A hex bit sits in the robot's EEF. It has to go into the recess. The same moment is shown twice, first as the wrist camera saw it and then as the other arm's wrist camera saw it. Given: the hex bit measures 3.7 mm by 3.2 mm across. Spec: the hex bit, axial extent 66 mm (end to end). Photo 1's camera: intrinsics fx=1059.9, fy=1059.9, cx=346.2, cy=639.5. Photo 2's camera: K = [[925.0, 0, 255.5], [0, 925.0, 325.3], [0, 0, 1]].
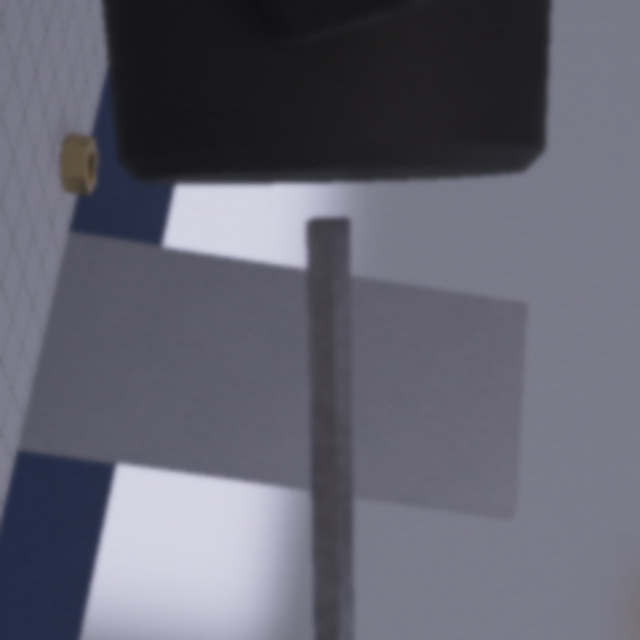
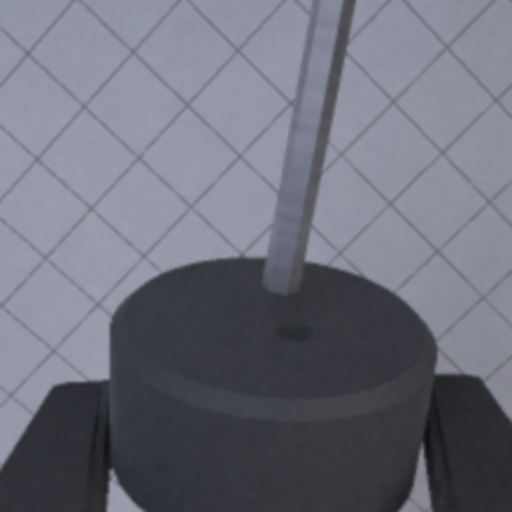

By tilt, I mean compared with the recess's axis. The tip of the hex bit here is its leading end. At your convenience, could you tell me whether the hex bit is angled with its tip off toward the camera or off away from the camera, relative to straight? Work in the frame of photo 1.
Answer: Away

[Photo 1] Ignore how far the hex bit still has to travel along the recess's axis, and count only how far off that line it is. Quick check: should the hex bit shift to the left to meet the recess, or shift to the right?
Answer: It should shift to the right.

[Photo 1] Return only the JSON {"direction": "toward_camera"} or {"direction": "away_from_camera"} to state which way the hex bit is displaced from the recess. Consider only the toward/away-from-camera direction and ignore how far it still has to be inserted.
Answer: {"direction": "away_from_camera"}

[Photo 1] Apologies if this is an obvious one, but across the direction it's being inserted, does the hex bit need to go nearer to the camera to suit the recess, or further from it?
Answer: nearer
